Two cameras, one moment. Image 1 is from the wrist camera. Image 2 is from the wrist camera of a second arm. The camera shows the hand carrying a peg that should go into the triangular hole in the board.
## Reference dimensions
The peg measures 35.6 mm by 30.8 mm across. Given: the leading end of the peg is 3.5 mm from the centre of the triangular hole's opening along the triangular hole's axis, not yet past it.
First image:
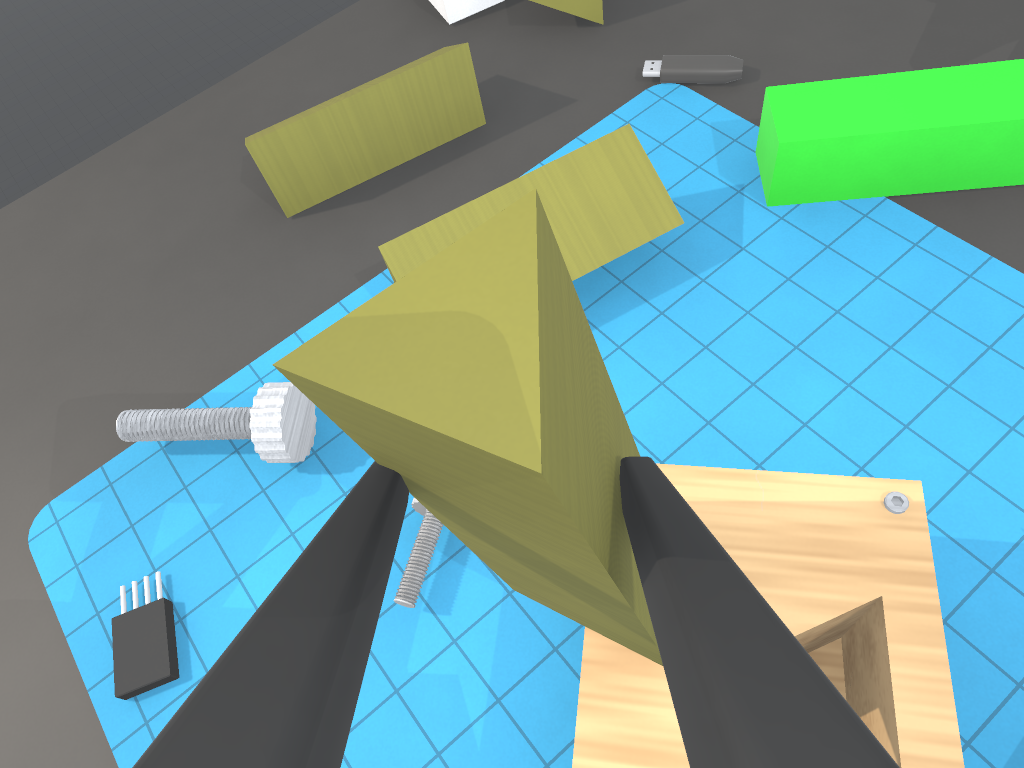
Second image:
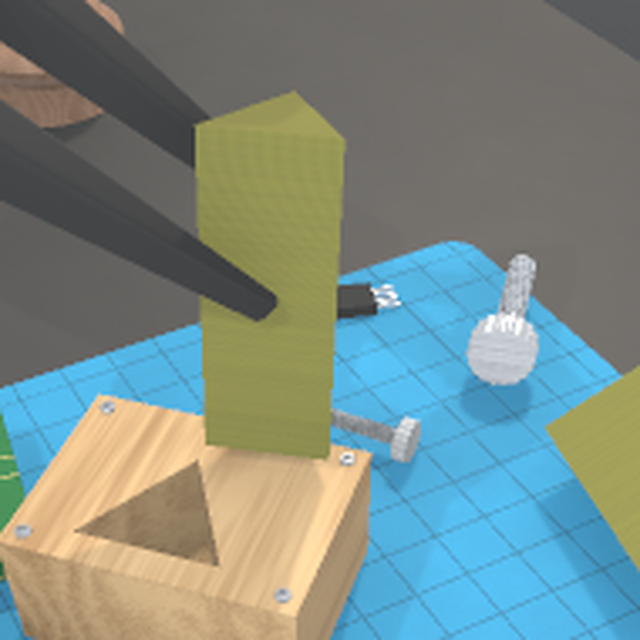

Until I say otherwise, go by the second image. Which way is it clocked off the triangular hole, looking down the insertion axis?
Counterclockwise

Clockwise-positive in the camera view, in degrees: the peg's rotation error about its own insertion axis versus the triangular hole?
-8°

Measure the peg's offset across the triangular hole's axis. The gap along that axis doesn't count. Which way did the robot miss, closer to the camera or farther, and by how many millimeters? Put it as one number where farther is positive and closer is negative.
+27 mm

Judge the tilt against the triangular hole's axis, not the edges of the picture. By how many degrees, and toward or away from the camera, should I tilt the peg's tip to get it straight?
9 degrees, away from the camera.

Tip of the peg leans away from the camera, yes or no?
No

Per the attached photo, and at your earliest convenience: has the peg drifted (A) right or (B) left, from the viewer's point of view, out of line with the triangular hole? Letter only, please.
A

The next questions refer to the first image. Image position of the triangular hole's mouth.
(820, 708)

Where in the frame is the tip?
(611, 580)

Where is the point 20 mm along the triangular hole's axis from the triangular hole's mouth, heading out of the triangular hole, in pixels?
(845, 689)

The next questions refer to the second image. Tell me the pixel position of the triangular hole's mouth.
(163, 518)

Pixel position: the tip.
(274, 433)

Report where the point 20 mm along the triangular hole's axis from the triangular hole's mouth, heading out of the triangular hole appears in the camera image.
(155, 463)

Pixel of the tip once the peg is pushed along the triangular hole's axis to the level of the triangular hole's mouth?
(274, 443)

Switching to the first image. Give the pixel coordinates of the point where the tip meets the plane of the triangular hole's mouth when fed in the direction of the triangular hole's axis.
(612, 585)
